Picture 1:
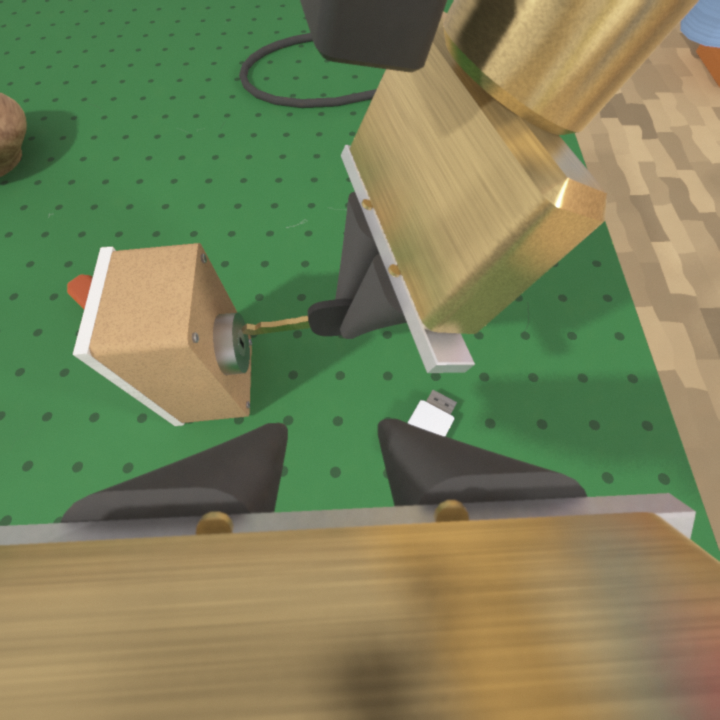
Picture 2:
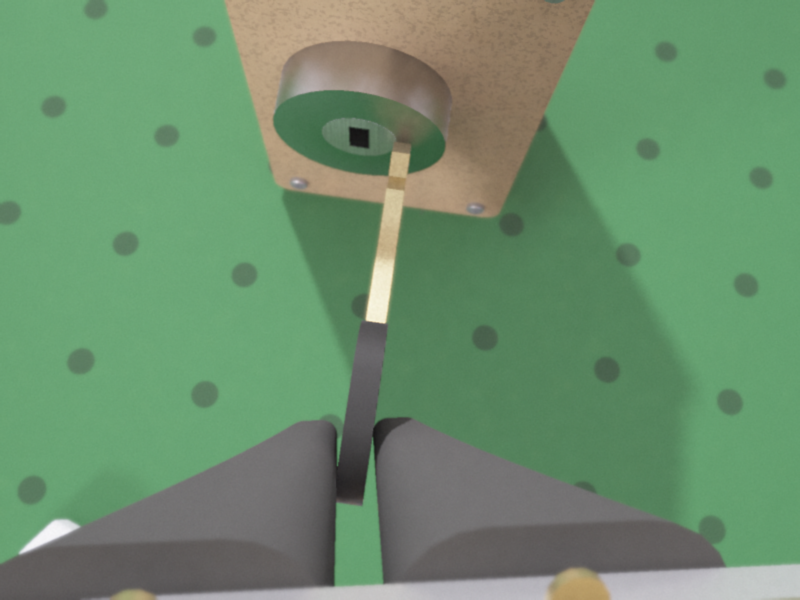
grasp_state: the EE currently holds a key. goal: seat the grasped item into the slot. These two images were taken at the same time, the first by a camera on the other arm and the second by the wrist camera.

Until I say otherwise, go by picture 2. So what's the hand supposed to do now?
Tilt the key's back end 3 degrees to the far side, pivoting on its tip. Shift the key 7 mm left. Then guide it straight in.
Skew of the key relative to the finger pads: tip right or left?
right
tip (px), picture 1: x=242, y=330
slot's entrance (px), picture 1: x=241, y=343
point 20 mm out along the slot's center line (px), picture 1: x=284, y=338
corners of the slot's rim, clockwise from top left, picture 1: x=239, y=336, x=243, y=343, x=243, y=349, x=239, y=342
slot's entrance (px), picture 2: x=359, y=137
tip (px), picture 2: x=402, y=145
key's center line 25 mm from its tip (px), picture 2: x=380, y=289
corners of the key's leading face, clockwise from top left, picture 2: x=394, y=141, x=411, y=144, x=410, y=149, x=393, y=147
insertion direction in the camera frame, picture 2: [0.13, -0.95, 0.27]
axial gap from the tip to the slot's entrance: 0 mm
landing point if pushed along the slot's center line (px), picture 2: x=402, y=144
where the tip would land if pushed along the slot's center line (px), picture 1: x=242, y=330
